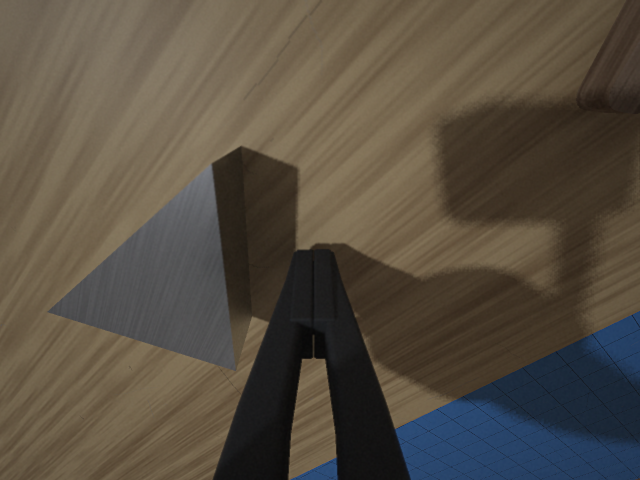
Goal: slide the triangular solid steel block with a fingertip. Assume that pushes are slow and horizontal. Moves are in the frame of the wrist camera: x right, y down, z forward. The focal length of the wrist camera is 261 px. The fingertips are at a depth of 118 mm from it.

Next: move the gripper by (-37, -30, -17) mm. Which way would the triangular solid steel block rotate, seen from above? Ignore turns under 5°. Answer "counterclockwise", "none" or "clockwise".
counterclockwise
